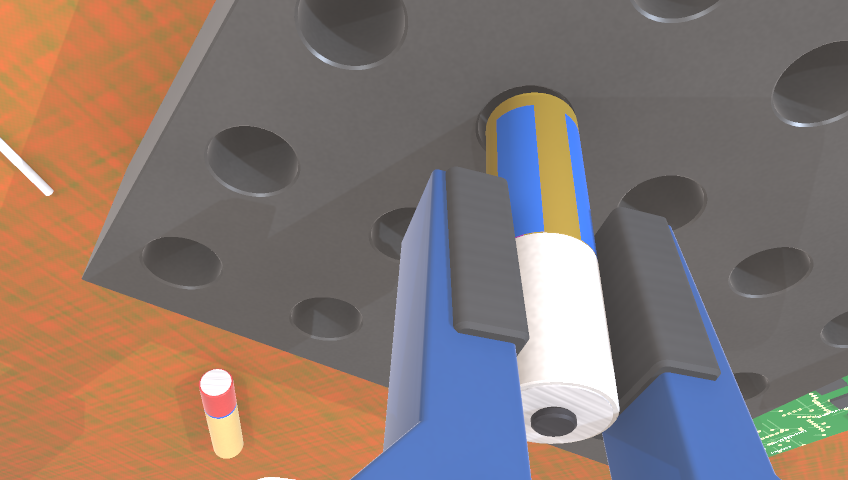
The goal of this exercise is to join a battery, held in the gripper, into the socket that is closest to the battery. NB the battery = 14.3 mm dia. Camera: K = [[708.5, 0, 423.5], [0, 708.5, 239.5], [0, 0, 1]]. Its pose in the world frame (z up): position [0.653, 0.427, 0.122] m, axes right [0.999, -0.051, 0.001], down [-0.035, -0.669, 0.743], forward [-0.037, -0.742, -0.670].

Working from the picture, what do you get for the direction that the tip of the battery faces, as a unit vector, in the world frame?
[0.05, 0.00, -1.00]
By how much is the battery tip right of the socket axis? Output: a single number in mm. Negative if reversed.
1
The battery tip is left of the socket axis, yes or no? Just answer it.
no
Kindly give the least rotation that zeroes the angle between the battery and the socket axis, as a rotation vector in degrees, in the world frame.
[0, 3, 0]
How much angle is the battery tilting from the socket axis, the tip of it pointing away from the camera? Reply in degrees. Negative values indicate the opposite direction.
0.8
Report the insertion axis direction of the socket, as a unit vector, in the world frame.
[0.00, 0.00, -1.00]
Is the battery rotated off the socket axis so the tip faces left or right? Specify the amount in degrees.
right, 3.0°
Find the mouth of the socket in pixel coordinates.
(525, 126)
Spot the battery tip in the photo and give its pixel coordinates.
(531, 128)
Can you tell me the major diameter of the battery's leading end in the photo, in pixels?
92 px
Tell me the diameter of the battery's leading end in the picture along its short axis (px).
71 px
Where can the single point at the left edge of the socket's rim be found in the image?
(478, 134)
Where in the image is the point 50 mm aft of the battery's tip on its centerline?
(553, 416)
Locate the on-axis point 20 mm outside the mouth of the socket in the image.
(539, 217)
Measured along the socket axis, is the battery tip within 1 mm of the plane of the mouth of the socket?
yes
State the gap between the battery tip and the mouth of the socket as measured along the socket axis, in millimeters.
0 mm
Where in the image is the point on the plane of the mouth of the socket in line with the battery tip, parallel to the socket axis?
(530, 126)
